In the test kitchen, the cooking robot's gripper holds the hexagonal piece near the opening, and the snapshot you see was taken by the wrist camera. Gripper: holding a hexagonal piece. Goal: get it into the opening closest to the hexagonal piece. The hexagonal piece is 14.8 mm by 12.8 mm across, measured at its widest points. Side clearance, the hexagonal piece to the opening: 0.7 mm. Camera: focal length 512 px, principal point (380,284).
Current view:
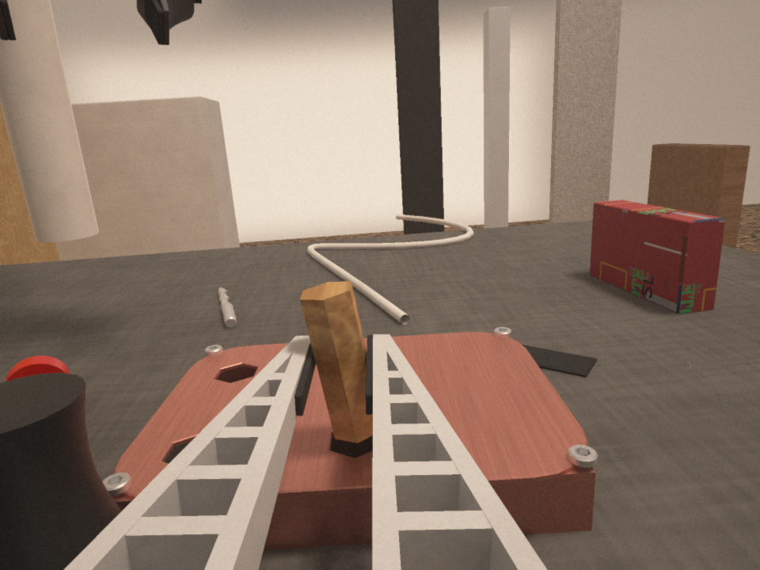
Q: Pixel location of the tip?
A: (358,427)

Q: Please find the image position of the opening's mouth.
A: (355,439)

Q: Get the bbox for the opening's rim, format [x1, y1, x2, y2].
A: [329, 424, 381, 456]

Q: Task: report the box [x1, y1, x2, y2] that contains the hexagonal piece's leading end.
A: [335, 413, 381, 442]

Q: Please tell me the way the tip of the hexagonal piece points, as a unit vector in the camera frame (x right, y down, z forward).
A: [0.19, 0.94, 0.30]

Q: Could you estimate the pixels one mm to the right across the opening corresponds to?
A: 3.6

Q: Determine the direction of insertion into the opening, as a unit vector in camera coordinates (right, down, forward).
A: [0.06, 0.96, 0.29]

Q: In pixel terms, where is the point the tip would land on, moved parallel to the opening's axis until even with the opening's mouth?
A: (359,437)

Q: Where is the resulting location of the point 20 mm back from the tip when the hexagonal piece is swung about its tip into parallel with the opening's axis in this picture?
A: (352,362)

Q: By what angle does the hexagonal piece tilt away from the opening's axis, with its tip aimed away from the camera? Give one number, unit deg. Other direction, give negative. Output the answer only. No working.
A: 0

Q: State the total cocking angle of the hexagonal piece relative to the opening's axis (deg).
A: 7

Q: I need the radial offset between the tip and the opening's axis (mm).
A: 1.2
